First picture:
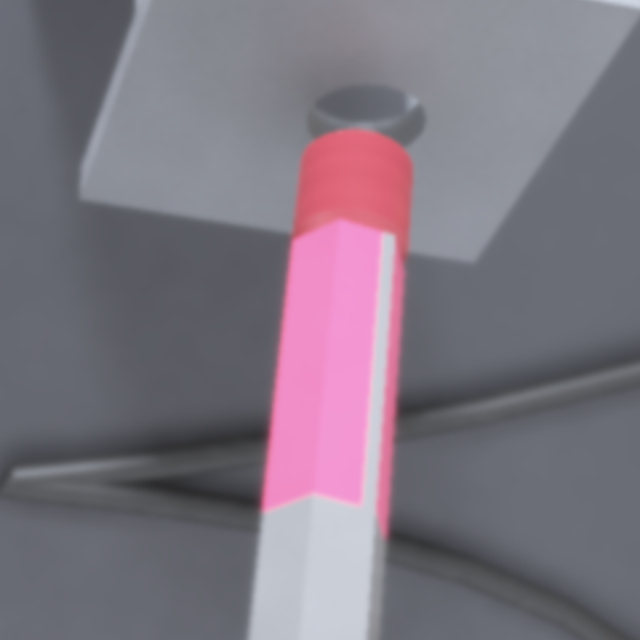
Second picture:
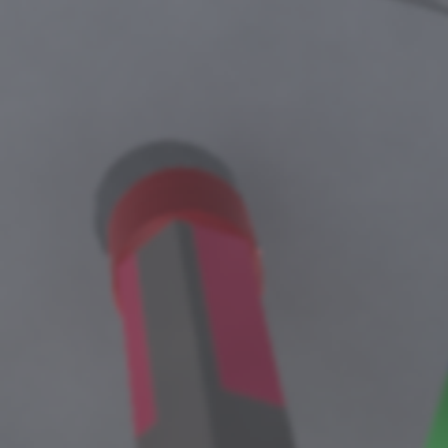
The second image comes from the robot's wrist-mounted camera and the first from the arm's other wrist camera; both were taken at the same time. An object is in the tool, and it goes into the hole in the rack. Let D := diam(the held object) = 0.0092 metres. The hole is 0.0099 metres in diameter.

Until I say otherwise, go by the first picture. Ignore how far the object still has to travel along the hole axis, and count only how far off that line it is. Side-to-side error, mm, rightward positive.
-0.8 mm
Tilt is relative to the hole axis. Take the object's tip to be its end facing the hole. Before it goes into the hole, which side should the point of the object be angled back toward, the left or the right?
It should be angled back toward the left.
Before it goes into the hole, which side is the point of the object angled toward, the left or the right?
It's angled toward the right.
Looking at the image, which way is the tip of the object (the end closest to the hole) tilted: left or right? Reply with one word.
right
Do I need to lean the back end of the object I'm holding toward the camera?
No.
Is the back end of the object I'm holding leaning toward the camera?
Yes.
